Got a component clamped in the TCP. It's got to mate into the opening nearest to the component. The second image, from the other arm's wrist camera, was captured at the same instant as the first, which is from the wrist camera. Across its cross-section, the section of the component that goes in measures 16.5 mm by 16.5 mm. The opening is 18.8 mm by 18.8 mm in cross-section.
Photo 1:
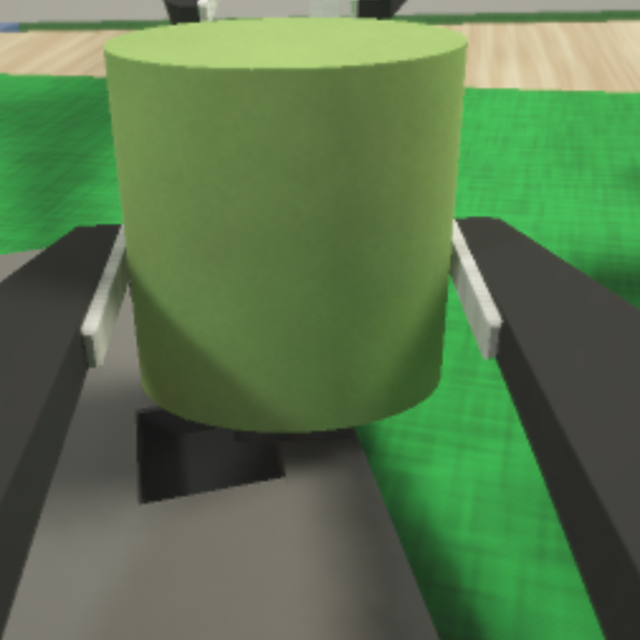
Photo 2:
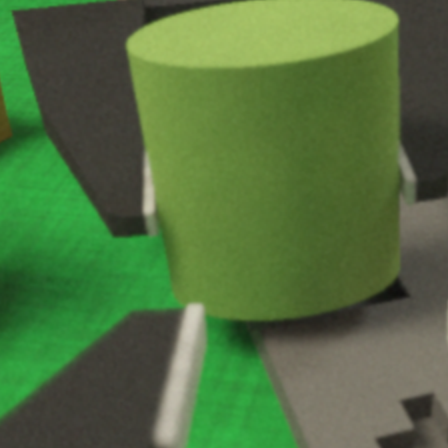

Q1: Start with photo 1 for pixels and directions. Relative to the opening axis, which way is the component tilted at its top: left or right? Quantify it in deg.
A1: 3 degrees right
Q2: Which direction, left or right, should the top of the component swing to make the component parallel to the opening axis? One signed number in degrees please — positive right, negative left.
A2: -3
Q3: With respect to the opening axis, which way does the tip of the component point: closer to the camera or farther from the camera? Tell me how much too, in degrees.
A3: 0 degrees
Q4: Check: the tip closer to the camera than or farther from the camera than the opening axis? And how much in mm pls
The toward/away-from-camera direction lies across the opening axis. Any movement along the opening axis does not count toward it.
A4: 4.8 mm farther
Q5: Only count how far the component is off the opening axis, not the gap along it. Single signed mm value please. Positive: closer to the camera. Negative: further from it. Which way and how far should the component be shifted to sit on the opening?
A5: 4.8
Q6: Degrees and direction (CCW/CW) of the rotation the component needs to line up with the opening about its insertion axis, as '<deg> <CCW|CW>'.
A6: 10 CCW
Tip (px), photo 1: (291, 405)
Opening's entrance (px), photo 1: (206, 441)
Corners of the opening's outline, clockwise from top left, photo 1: (138, 411), (260, 389), (282, 475), (141, 501)
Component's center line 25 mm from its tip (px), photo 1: (289, 259)
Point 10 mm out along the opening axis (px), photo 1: (198, 385)
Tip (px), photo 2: (289, 299)
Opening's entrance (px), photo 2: (347, 278)
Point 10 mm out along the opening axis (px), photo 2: (348, 237)
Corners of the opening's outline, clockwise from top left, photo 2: (289, 261), (375, 245), (408, 296), (317, 315)
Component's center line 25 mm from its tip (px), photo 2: (278, 190)
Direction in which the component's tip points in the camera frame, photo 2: [0.05, 0.79, 0.61]
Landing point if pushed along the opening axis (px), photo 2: (289, 302)
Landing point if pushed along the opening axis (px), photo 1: (292, 408)
